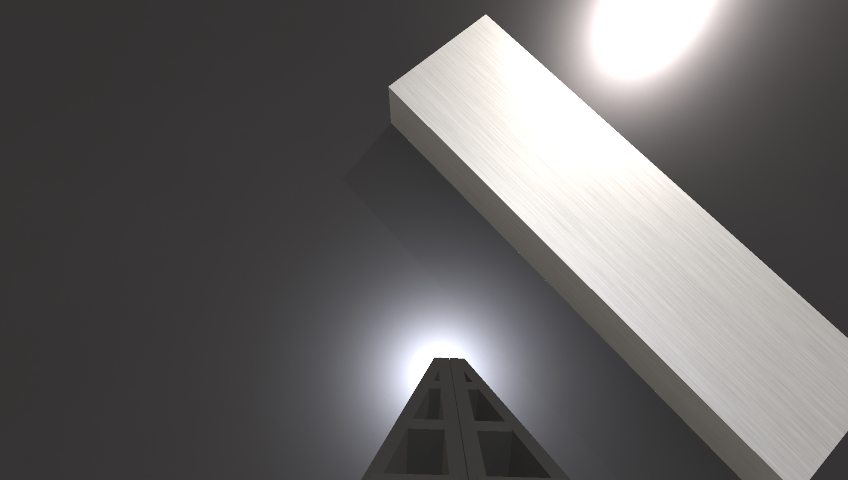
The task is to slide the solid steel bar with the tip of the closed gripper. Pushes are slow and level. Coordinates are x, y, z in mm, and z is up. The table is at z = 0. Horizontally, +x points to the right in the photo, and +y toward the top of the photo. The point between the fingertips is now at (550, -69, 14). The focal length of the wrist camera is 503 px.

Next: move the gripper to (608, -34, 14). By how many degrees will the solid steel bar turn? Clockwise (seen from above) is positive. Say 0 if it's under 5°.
-19

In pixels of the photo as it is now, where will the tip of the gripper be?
(641, 253)

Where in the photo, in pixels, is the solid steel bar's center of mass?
(605, 231)

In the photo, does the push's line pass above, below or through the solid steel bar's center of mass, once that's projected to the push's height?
Below it

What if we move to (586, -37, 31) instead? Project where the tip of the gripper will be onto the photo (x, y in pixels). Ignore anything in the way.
(588, 246)

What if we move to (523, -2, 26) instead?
(355, 135)
